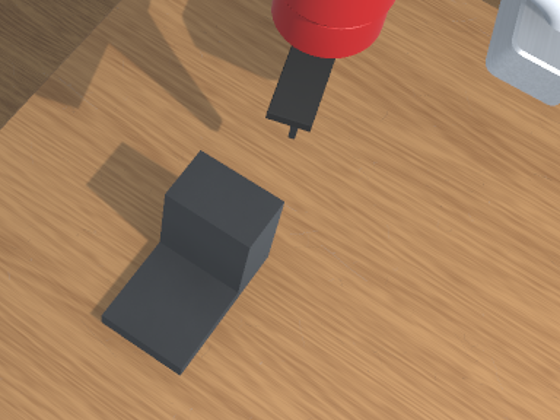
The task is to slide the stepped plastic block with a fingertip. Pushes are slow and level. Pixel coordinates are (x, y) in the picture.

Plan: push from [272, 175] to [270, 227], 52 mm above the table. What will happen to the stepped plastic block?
It slides, and turns clockwise by about 20° (seen from above).

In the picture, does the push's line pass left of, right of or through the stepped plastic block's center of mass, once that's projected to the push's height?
Right of it

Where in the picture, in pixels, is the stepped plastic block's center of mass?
[208, 243]
